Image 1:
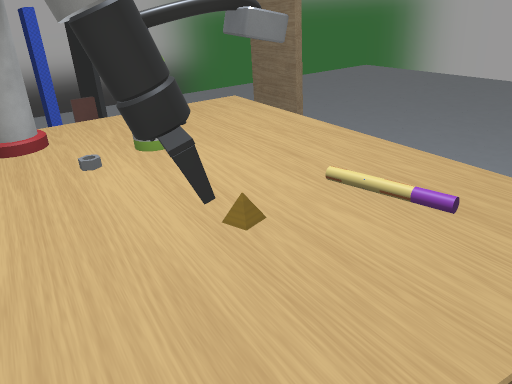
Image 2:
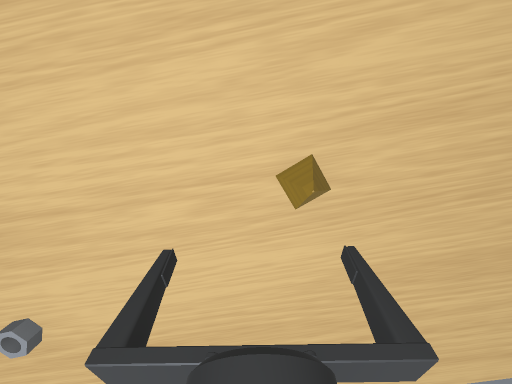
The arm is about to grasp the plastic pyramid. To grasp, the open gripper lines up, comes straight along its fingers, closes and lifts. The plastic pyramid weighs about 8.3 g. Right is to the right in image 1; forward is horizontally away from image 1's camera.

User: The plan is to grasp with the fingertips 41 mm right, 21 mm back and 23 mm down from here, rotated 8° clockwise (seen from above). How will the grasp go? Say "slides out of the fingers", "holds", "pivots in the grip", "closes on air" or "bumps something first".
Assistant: slides out of the fingers
